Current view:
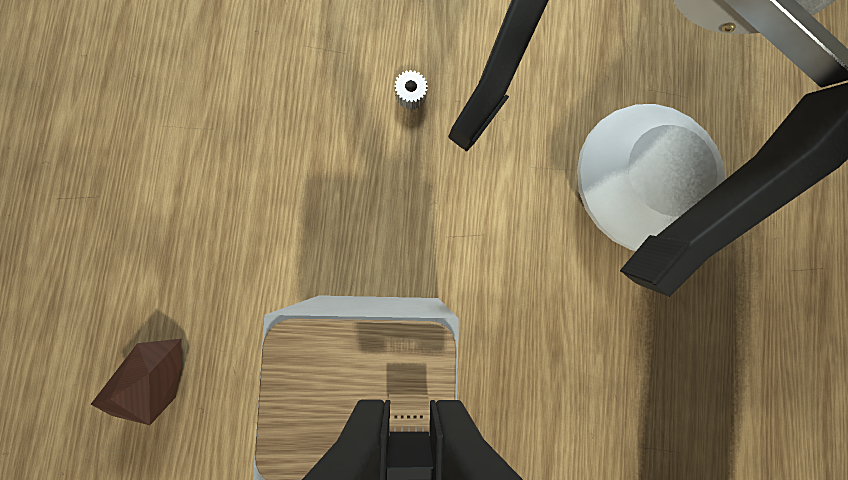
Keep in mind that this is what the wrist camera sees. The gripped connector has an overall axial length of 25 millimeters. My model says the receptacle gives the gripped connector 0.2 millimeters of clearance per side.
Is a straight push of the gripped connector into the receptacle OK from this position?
Yes. It's lined up and straight, so push it straight in.
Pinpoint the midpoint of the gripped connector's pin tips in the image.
(408, 427)
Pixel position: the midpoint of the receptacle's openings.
(408, 417)
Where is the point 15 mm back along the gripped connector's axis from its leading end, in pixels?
(409, 452)
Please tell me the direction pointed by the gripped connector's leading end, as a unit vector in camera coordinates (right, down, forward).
[-0.06, 0.07, 1.00]
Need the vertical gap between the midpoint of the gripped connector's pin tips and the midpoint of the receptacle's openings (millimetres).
8
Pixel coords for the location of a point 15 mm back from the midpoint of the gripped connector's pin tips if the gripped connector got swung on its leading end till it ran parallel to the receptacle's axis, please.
(409, 452)
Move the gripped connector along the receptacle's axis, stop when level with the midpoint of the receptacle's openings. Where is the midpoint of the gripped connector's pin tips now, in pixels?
(408, 416)
